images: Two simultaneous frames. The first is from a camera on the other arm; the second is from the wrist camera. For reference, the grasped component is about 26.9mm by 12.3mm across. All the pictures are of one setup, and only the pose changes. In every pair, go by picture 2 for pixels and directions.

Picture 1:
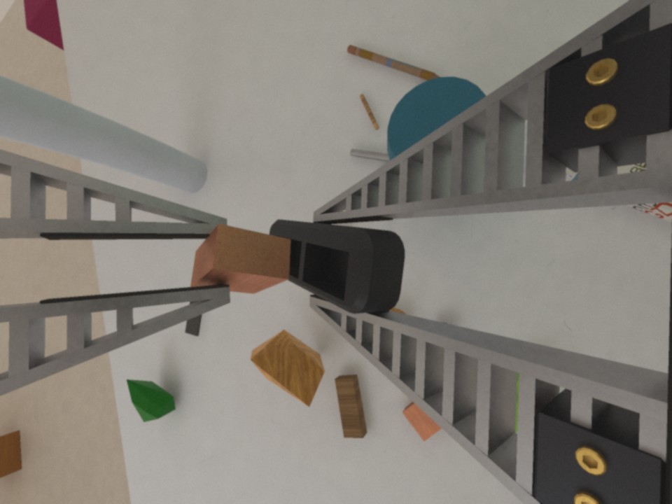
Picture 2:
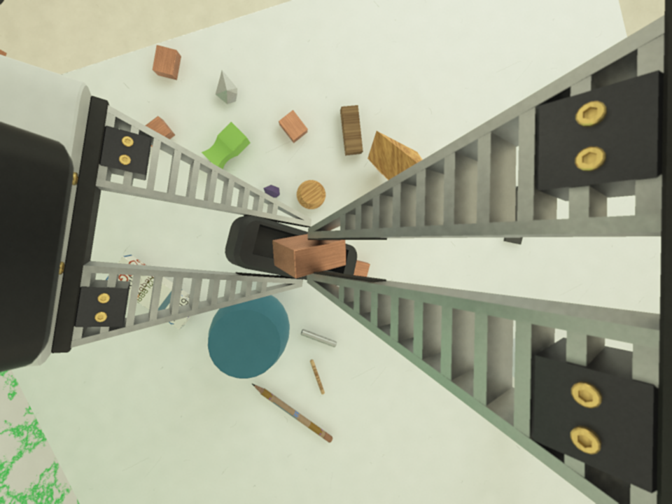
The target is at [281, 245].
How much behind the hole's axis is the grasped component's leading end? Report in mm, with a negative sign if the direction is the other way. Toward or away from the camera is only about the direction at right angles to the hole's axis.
-2.0
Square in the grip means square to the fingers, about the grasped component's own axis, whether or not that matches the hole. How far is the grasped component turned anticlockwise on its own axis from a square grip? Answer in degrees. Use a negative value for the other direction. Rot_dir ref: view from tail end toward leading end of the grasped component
+11
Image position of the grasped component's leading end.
[298, 247]
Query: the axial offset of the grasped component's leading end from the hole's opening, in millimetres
21.0 mm

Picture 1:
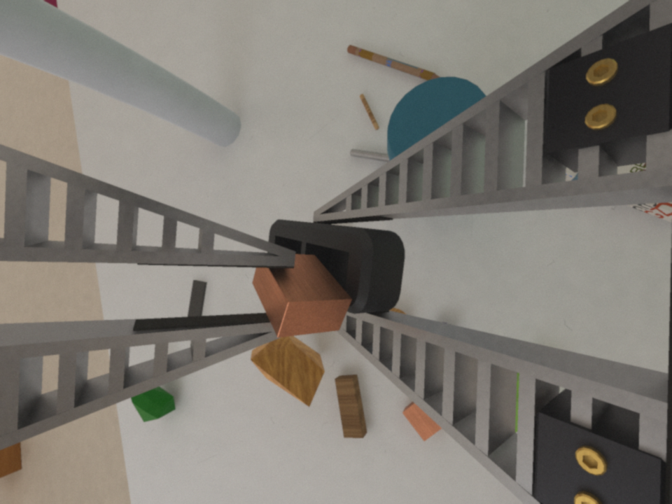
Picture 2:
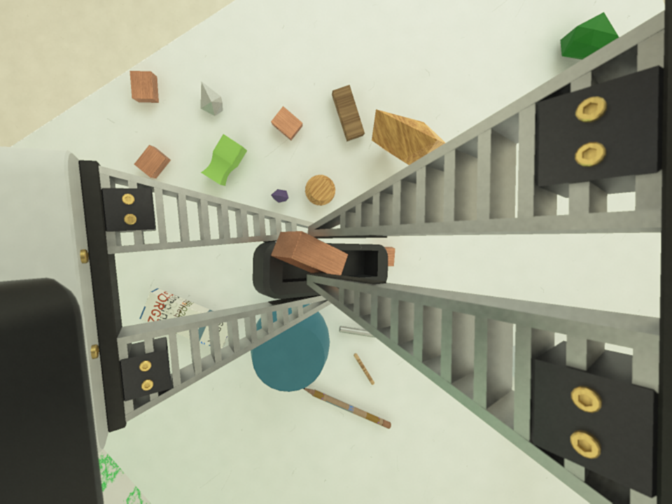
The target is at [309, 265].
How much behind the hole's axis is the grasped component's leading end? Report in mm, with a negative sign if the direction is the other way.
-8.7
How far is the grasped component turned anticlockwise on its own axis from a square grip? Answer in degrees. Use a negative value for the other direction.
-22
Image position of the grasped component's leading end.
[298, 254]
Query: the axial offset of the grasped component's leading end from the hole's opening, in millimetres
2.7 mm

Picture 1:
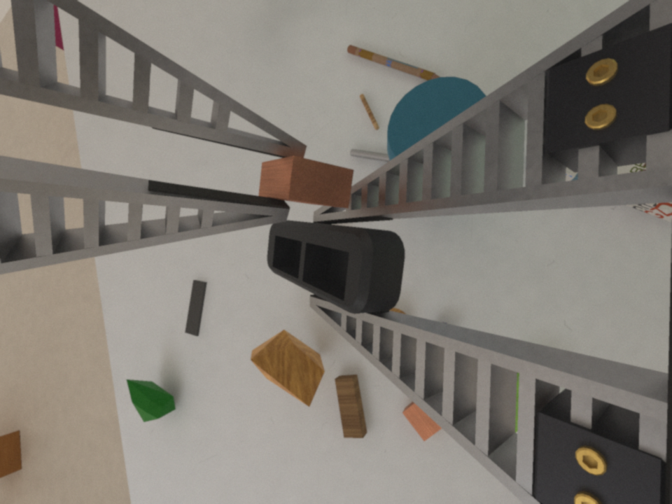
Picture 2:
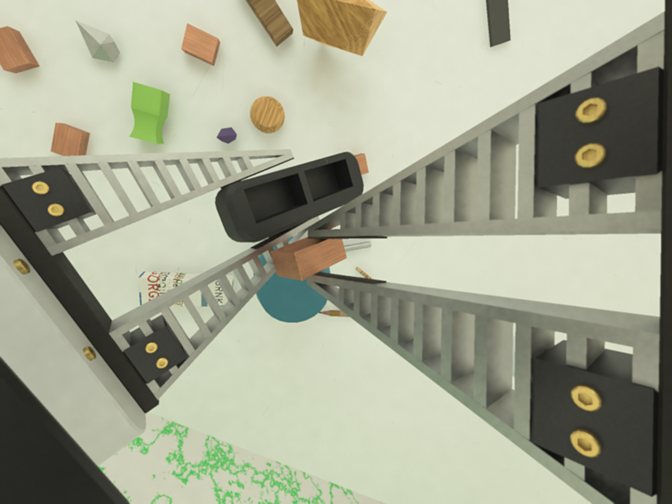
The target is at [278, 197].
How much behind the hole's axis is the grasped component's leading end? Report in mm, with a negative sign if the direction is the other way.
+6.6
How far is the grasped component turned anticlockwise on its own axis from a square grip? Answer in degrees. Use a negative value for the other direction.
+20
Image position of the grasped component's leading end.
[296, 254]
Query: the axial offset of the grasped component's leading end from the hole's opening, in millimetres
1.5 mm
